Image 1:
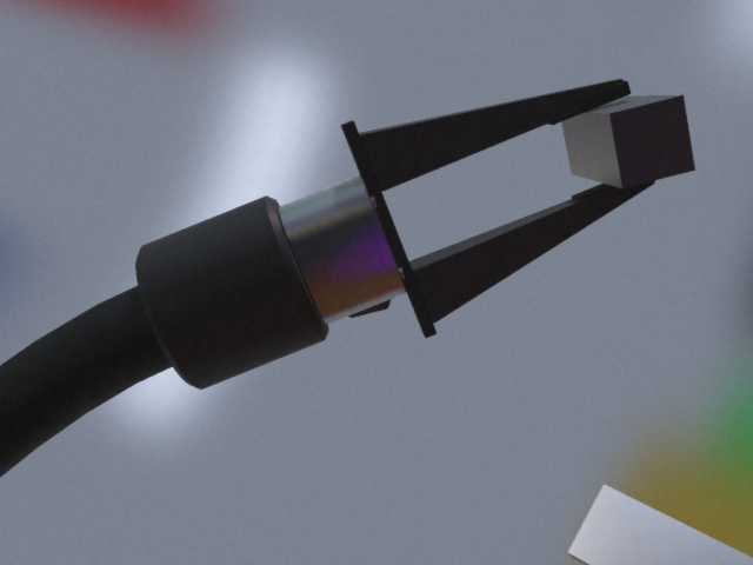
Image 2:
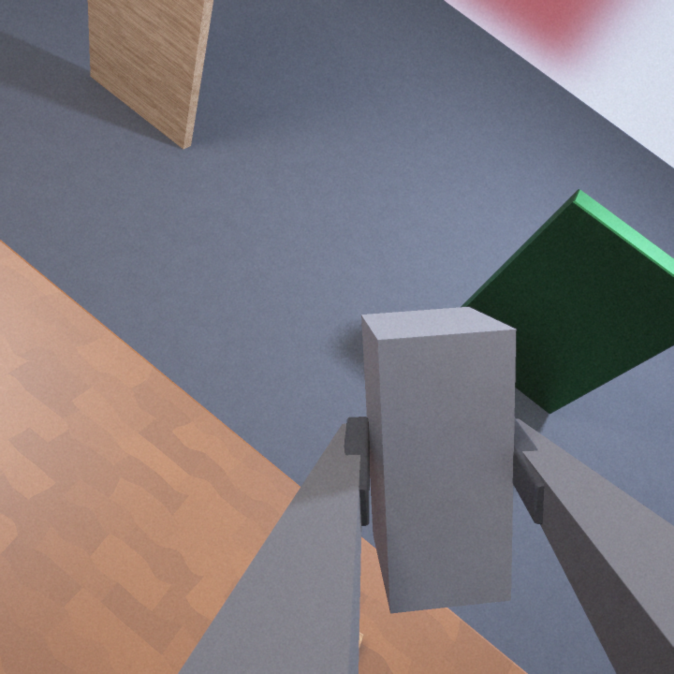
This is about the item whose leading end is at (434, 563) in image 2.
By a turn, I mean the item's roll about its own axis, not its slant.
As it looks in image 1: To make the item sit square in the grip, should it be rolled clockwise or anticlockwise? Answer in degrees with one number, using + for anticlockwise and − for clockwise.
8
